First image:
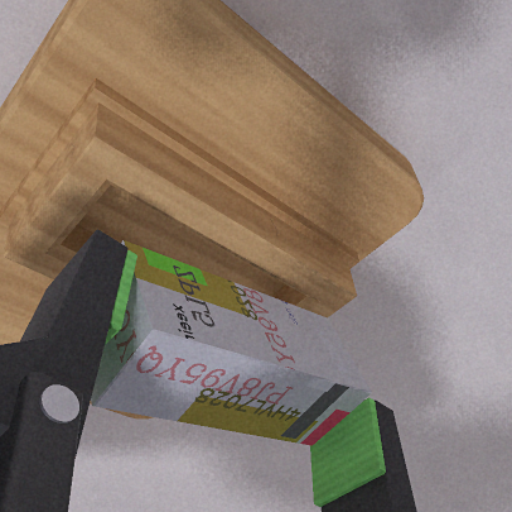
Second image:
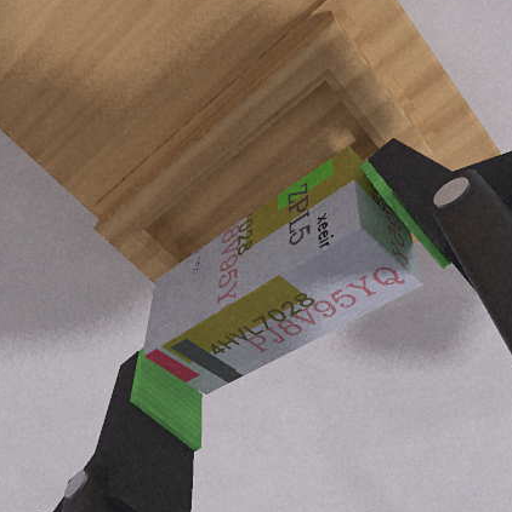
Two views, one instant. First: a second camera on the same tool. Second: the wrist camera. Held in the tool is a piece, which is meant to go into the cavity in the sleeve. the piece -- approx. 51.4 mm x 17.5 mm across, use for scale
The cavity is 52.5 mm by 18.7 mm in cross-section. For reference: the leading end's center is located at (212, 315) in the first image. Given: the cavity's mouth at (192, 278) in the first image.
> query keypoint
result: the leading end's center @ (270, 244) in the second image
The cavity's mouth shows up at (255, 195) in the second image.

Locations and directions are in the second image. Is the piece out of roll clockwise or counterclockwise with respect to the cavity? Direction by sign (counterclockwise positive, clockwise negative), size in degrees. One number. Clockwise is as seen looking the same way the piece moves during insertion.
2
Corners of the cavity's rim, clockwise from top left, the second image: (142, 233), (326, 83), (380, 152), (197, 286)
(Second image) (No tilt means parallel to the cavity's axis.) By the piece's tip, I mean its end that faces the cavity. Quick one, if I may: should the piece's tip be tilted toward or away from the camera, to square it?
Away
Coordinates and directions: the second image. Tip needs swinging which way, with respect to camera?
Away from the camera.
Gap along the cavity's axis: 14.2 mm
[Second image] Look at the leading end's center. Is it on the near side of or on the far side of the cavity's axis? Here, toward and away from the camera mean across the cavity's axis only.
Far side
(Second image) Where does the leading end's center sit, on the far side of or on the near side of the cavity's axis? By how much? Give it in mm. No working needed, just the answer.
Far side, 4.1 mm
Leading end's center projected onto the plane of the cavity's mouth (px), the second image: (271, 212)
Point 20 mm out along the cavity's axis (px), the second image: (251, 239)
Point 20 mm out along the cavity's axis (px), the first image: (196, 353)
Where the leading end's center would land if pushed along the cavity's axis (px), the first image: (208, 263)
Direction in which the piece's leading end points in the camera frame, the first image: [-0.33, -0.69, 0.65]
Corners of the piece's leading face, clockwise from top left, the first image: (123, 239), (327, 317), (277, 370), (71, 312)
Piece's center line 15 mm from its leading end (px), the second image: (270, 299)
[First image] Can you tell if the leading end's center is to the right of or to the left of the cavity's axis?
Right
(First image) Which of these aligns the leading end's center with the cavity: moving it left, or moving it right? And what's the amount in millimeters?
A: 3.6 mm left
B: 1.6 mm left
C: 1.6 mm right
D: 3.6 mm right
A
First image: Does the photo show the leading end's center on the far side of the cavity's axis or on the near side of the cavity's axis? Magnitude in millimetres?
Near side, 4.2 mm
